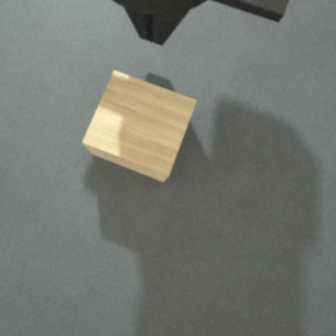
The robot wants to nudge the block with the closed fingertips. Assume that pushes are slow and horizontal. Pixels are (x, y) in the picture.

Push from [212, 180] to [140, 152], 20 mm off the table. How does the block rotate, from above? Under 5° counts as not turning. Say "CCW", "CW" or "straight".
CW
